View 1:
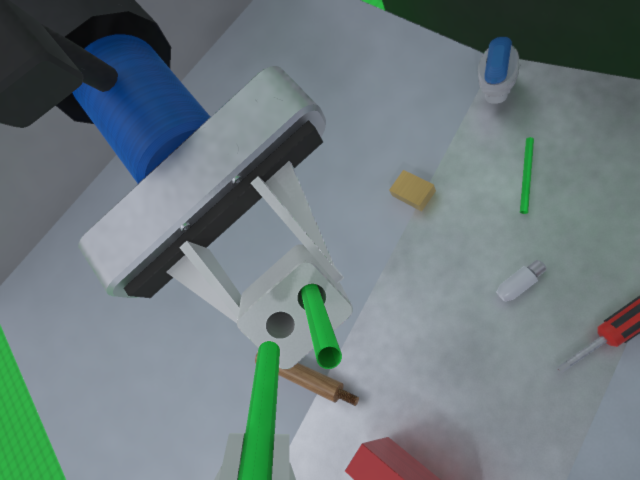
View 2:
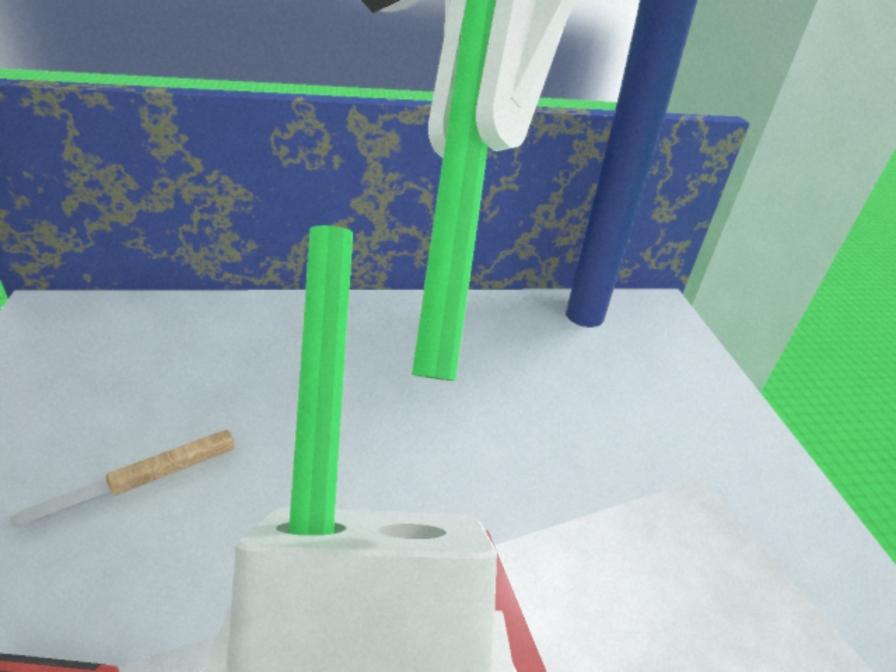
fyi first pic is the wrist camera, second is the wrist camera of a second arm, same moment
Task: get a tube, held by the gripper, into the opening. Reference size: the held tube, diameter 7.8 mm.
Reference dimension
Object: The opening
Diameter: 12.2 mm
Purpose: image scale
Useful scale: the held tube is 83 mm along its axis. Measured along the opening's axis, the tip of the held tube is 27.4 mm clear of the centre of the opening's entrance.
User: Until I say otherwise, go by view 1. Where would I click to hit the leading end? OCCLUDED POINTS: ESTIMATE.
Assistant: (269, 350)
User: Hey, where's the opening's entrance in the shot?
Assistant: (280, 325)
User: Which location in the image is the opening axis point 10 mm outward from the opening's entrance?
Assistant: (281, 335)
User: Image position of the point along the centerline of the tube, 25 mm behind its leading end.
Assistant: (264, 393)
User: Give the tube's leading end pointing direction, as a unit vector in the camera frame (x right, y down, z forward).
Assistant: [-0.05, -0.28, 0.96]
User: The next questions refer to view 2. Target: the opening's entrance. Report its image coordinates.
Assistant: (412, 531)
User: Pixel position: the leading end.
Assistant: (433, 377)
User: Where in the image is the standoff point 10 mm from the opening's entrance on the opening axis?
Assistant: (415, 474)
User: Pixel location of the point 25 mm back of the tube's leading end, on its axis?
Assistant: (453, 240)
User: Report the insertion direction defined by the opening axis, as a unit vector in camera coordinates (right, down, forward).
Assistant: [-0.05, 0.99, -0.10]
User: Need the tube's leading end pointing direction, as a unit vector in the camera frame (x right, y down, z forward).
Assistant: [-0.14, 0.98, -0.11]
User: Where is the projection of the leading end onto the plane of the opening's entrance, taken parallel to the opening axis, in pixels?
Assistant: (425, 537)
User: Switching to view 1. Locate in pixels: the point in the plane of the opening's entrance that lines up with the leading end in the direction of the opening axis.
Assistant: (268, 321)
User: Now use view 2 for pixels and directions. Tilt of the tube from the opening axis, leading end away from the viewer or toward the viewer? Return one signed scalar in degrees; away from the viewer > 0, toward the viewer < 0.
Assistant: -1
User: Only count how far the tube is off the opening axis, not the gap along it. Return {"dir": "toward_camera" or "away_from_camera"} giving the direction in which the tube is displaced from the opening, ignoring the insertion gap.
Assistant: {"dir": "toward_camera"}
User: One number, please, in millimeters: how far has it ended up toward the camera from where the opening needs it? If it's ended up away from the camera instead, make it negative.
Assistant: +5 mm
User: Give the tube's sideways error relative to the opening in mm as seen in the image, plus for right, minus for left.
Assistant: +2 mm
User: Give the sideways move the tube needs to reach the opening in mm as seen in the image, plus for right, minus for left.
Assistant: -2 mm
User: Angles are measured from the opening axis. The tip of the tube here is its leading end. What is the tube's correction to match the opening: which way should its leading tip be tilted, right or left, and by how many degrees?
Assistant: Right, 5 degrees
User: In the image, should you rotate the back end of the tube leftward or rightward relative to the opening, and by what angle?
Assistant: Leftward, 5°
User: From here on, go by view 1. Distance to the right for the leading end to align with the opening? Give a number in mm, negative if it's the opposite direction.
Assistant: 5
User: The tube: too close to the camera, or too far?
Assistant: Too close
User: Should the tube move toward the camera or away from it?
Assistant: away
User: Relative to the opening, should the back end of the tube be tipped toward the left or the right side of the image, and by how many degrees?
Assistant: Toward the right side, 4 degrees
